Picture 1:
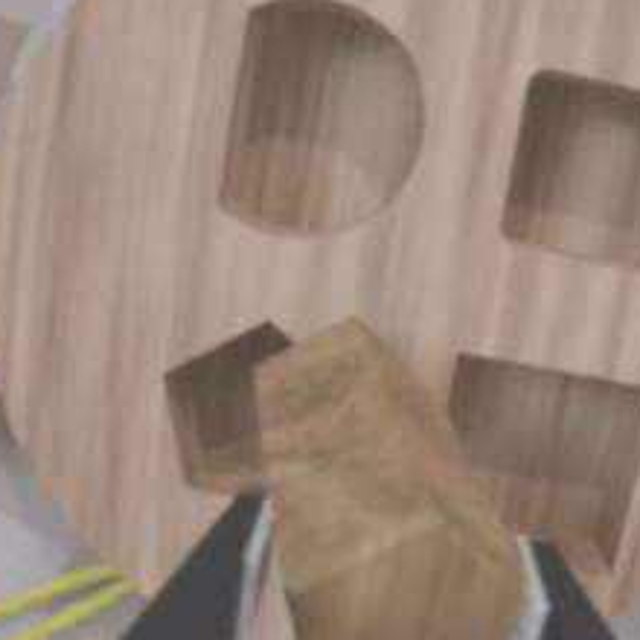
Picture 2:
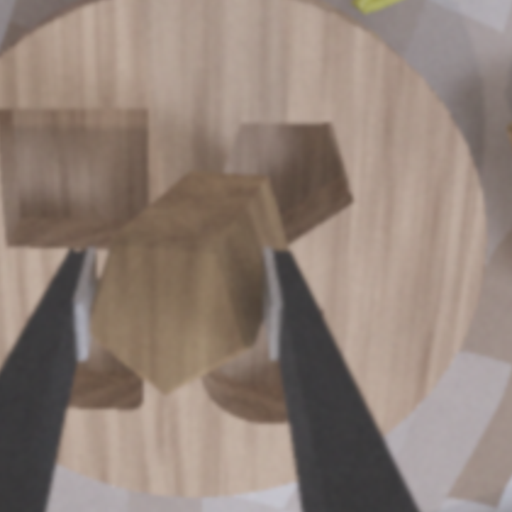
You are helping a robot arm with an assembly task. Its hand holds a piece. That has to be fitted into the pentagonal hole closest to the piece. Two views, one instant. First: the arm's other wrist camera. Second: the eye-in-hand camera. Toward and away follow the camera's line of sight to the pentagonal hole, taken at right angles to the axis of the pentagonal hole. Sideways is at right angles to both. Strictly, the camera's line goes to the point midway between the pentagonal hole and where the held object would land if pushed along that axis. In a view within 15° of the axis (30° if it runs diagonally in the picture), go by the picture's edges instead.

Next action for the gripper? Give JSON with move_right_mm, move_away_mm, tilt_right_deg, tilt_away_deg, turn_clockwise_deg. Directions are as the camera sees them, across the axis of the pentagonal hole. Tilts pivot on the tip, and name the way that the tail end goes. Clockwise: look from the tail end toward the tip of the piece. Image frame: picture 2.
{"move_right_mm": 16.6, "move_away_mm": -5.9, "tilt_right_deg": 10, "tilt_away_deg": 12, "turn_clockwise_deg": 0}
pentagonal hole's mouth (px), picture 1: x=254, y=421
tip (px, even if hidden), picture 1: x=338, y=399
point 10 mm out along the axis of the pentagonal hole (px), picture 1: x=247, y=436
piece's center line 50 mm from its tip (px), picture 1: x=384, y=556
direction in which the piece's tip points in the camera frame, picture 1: [-0.16, -0.49, 0.86]
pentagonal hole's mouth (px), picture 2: x=284, y=181
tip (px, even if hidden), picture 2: x=227, y=224
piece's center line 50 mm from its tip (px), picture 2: x=184, y=286
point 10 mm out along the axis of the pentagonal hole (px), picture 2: x=289, y=196
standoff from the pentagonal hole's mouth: 7.6 mm
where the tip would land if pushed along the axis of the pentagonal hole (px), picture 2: x=226, y=213
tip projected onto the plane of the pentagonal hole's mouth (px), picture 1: x=340, y=389
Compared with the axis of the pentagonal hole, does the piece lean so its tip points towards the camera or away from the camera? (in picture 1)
towards
